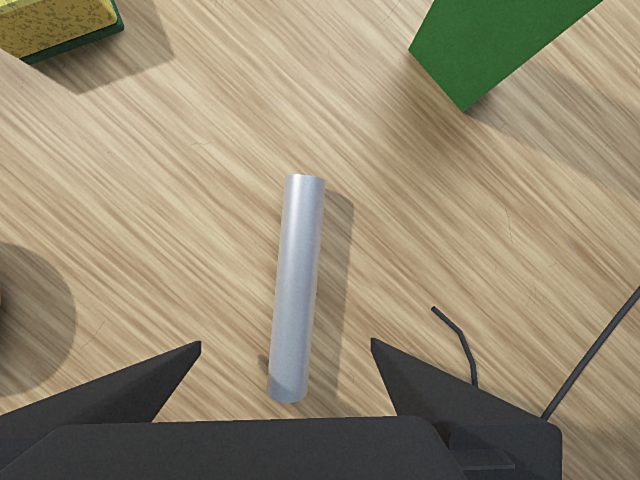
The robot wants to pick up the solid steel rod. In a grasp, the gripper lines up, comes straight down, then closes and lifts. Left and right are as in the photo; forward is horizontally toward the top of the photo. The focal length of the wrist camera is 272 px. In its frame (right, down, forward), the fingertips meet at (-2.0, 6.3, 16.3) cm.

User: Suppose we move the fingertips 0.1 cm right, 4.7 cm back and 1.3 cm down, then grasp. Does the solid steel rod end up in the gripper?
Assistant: No.
